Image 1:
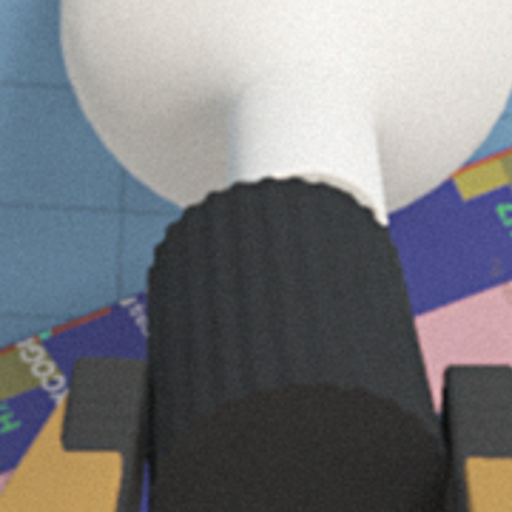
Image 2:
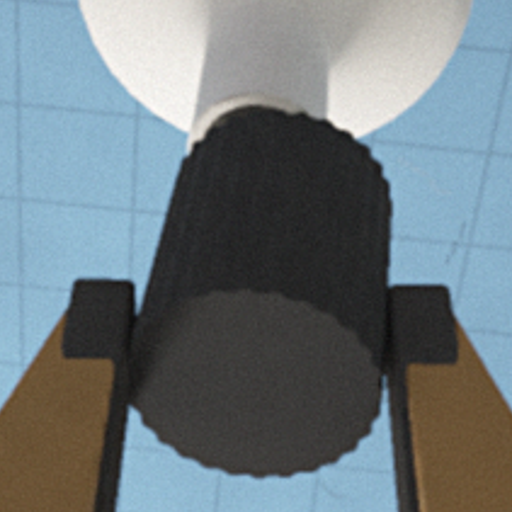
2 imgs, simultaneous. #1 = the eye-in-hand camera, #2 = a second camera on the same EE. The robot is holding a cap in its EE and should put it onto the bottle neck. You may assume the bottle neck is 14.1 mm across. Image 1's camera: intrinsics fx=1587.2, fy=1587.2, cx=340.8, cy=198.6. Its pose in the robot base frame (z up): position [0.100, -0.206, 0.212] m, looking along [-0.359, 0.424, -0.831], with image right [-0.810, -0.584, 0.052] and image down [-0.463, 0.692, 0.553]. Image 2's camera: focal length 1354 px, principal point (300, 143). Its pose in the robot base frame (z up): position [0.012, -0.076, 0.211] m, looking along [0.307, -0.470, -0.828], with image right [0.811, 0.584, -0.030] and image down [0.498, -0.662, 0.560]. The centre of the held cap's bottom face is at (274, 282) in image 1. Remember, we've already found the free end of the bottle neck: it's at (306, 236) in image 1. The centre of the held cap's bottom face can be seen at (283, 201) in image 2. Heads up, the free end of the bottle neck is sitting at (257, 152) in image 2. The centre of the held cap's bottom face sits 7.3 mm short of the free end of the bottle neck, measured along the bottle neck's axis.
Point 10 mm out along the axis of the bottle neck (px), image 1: (311, 306)
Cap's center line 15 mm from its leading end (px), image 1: (289, 400)
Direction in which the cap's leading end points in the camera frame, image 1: [-0.11, -0.55, 0.83]
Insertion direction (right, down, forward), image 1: [-0.05, -0.55, 0.83]
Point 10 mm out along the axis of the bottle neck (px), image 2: (251, 212)
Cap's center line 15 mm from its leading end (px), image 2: (266, 303)
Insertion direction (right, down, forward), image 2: [0.03, -0.56, 0.83]
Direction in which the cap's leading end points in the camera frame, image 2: [0.09, -0.56, 0.82]
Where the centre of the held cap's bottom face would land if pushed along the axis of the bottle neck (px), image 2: (286, 157)
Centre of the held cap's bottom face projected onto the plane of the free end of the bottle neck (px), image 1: (273, 232)

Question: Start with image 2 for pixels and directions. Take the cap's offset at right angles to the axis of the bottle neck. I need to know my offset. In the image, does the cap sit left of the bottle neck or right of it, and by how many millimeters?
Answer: Right of it, 2.9 mm

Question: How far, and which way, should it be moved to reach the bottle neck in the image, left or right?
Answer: 2.9 mm left

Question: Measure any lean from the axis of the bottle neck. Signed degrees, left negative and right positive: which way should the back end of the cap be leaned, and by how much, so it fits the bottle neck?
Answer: +3.1°

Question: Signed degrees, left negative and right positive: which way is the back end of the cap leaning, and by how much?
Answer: -3.1°
